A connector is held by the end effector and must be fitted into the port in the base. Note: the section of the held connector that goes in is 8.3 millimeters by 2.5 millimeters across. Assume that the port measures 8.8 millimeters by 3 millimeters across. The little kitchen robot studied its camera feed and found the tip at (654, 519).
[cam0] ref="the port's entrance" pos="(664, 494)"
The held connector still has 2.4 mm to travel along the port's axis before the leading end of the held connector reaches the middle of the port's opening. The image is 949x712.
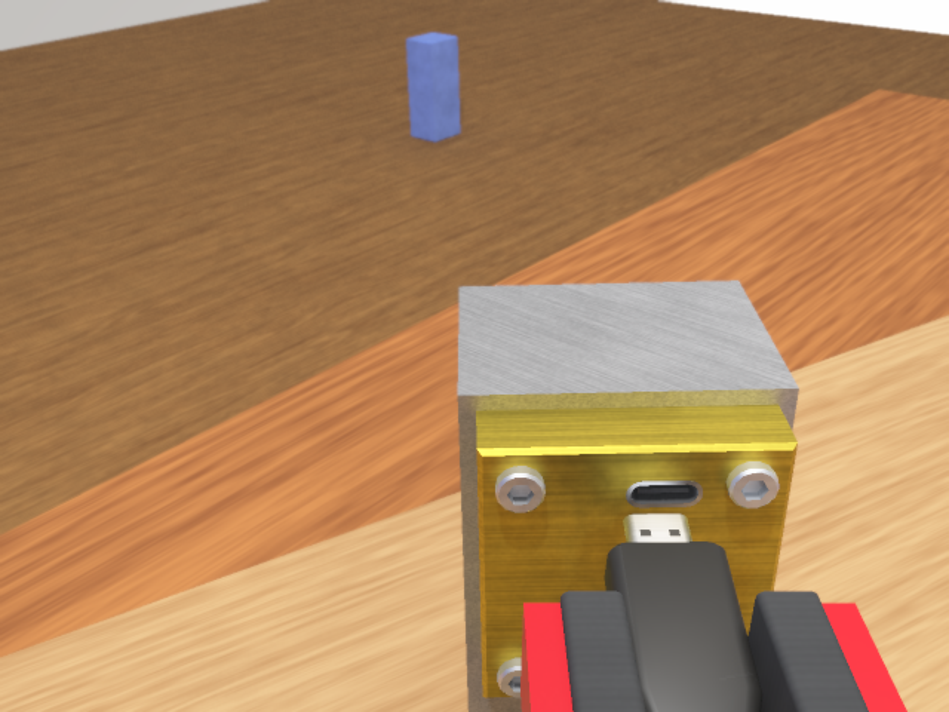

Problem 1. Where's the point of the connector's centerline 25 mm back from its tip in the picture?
(689, 692)
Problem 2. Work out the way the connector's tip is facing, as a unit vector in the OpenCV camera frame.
[-0.01, -0.64, 0.77]
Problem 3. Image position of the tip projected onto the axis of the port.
(667, 505)
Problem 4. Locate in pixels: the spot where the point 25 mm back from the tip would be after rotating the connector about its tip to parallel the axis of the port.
(692, 664)
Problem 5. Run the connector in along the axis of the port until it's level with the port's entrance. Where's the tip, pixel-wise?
(651, 507)
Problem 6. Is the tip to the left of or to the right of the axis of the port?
Left
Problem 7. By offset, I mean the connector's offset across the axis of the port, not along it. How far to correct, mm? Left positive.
-2.0 mm
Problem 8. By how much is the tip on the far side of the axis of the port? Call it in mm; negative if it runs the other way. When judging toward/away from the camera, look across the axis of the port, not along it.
1.7
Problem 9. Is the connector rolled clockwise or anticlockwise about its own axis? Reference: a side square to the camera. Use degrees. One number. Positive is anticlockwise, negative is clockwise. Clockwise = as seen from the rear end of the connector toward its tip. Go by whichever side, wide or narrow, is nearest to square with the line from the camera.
-14
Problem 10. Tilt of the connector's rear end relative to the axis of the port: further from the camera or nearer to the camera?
Further
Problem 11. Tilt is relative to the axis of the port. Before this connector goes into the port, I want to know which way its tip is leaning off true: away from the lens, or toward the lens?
Toward the lens
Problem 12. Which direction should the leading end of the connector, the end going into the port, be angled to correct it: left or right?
left
